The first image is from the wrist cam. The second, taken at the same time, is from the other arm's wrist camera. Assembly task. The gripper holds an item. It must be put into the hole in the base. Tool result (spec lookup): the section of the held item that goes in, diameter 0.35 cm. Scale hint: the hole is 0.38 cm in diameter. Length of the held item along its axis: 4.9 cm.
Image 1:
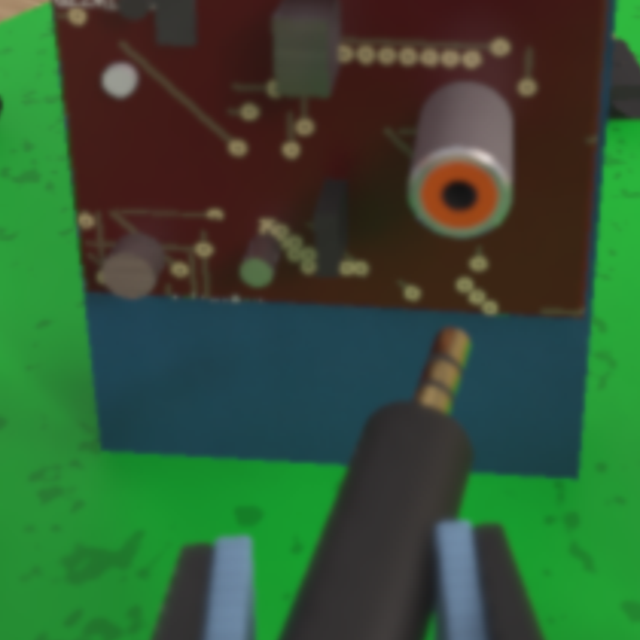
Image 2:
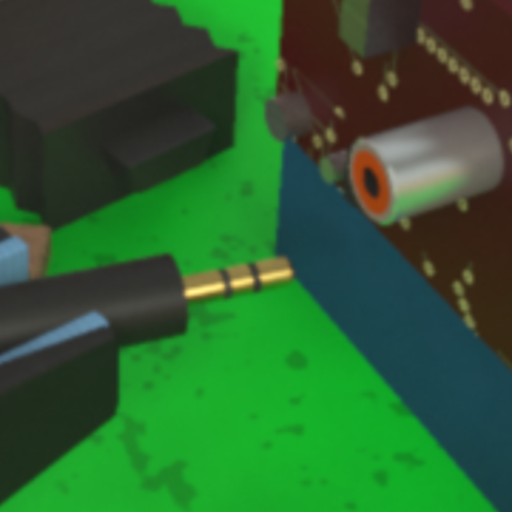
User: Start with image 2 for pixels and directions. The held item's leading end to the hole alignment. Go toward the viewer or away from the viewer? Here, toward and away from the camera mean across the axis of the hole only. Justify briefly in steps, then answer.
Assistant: Image 2: leading end at (290, 270), hole at (371, 182)
Image 1: leading end at (453, 339), hole at (459, 195)
Let g be the gap along the axis, d the offset away from image 2's camera, and s the offset downward in image 2
s ≈ 6.7 mm
In image 2 it looks 12.0 mm out along the axis: 0.88 g + 0.47 d - 0.01 s = 12.0
In image 1 it looks 0.7 mm across the axis (right is positive): -0.67 d + 0.74 s = 0.7
Solving: g = 10.3 mm, d = 6.4 mm
Answer: Toward
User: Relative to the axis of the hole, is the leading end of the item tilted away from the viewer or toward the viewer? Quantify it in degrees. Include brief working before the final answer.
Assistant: If it were straight, the item would be seen about 65° from end-on
It's seen about 72° from end-on
Its rear end leans 72 - 65 = 7° away from the viewer, so its leading end points toward the viewer
Answer: Toward, 7°
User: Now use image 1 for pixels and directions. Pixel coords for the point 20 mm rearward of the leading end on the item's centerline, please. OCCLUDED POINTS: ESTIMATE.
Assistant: (398, 504)
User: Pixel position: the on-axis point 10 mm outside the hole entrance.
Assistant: (453, 254)
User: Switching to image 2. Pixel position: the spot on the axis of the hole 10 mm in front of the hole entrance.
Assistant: (296, 206)
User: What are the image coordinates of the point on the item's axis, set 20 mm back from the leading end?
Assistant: (124, 304)
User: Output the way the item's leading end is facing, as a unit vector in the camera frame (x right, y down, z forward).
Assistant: [0.93, -0.16, 0.33]
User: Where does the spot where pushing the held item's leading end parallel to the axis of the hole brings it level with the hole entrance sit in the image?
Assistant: (365, 245)
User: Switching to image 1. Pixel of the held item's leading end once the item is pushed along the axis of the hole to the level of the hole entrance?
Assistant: (459, 273)
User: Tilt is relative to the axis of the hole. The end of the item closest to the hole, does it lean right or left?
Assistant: It leans right.
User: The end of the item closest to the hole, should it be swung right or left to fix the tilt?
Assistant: It should be swung left.
